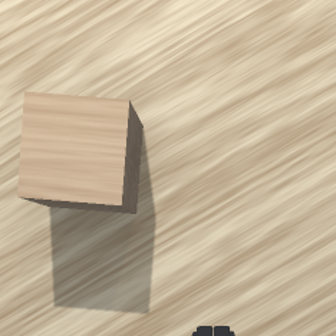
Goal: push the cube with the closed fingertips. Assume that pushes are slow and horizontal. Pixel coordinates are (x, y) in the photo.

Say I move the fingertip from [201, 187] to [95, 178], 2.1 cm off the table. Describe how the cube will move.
It slides, and turns clockwise by about 25° (seen from above).
